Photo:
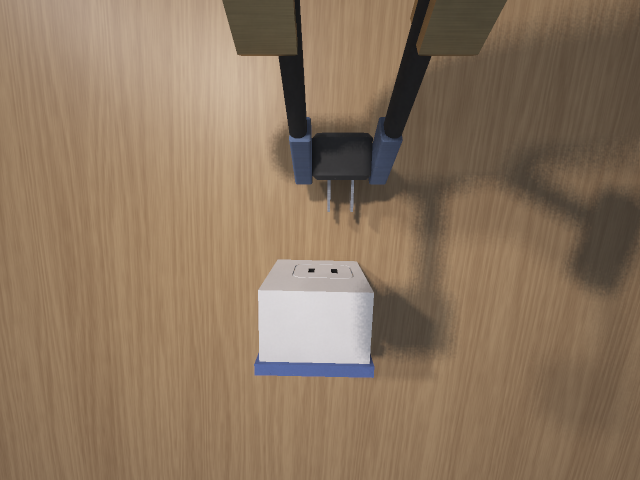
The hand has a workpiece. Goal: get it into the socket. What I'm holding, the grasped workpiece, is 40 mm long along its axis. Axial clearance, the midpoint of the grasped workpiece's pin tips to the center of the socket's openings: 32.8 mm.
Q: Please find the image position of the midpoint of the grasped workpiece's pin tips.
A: x=339, y=211
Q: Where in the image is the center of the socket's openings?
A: x=322, y=270
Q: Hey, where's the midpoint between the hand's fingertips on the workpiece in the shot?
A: x=340, y=173
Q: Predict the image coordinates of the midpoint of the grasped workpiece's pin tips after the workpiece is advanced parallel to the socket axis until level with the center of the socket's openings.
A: x=337, y=267
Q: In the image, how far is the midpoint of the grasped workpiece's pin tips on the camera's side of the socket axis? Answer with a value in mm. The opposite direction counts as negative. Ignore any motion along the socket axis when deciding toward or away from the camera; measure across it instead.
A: -7.7
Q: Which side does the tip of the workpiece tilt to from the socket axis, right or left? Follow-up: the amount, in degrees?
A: right, 1°
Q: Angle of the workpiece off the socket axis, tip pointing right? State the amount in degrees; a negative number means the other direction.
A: 1
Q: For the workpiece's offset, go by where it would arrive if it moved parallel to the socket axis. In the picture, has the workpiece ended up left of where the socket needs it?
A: No
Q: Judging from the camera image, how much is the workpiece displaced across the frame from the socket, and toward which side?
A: 8.4 mm toward the right
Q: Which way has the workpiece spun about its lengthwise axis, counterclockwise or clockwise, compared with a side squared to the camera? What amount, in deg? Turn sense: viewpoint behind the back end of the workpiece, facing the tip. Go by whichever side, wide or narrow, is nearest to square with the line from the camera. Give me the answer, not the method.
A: counterclockwise, 4°
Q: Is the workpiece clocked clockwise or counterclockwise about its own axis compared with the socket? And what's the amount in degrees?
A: 0°
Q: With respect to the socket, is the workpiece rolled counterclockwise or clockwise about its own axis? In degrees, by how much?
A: 0°
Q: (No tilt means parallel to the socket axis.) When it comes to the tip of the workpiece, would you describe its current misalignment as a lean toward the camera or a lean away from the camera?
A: Away
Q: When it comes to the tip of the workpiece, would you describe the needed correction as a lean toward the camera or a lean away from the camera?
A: Toward
